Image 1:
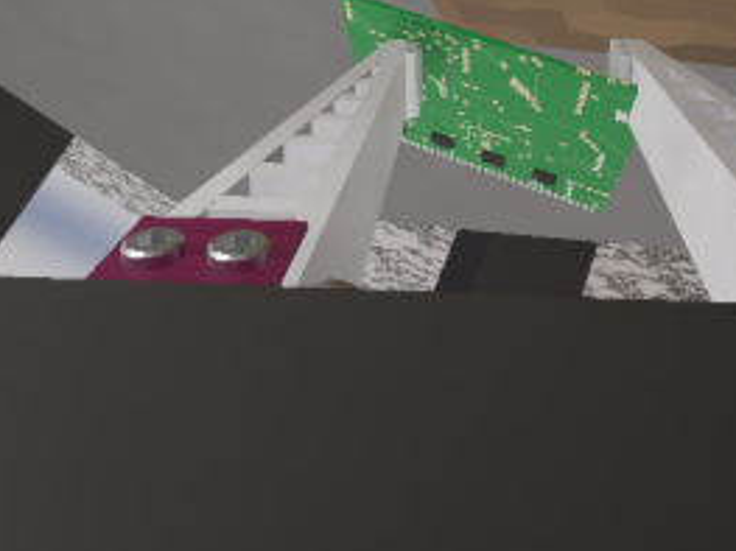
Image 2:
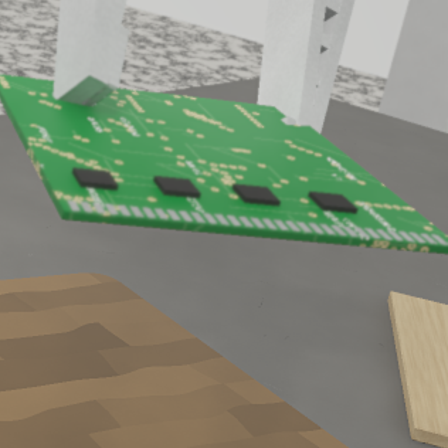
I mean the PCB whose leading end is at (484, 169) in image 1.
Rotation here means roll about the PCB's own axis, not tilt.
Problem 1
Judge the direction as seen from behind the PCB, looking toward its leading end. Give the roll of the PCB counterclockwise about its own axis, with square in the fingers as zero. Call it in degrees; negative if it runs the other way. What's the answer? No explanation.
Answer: -20
